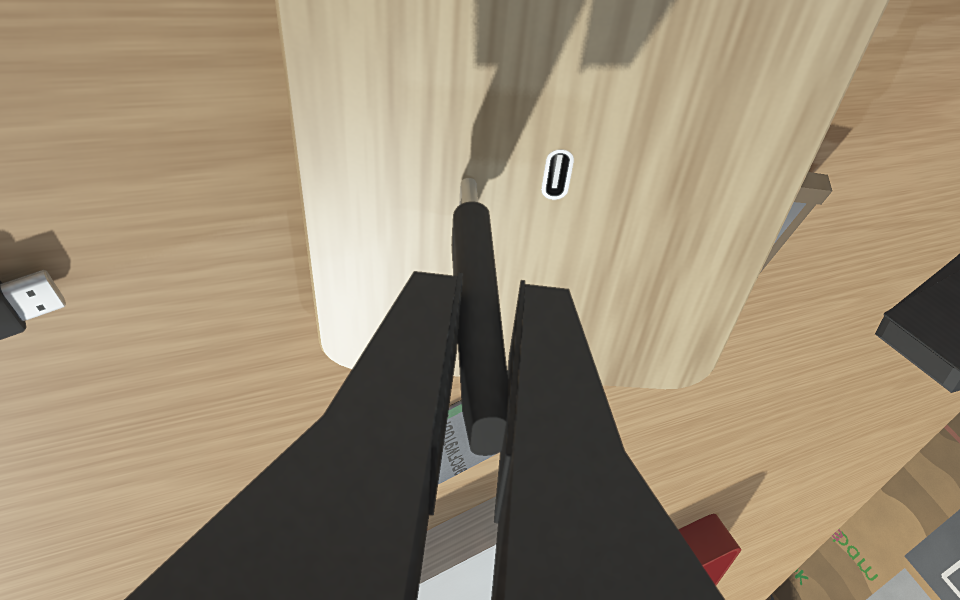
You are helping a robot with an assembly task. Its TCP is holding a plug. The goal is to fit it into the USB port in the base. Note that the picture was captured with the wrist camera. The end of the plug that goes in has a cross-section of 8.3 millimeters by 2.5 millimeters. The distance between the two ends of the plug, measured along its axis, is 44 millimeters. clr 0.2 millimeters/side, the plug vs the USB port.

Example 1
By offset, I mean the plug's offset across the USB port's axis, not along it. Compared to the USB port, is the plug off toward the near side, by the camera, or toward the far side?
Toward the far side, 4.2 mm.

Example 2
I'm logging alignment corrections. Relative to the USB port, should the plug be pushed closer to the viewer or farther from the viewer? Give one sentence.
It should be pushed closer to the viewer.

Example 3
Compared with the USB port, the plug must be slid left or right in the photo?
Right

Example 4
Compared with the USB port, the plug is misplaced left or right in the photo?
Left

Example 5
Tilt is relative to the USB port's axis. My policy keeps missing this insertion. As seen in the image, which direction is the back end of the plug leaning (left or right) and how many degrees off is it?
Right, 5.5 degrees

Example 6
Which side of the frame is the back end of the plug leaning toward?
Right

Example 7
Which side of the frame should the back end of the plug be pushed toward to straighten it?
Left
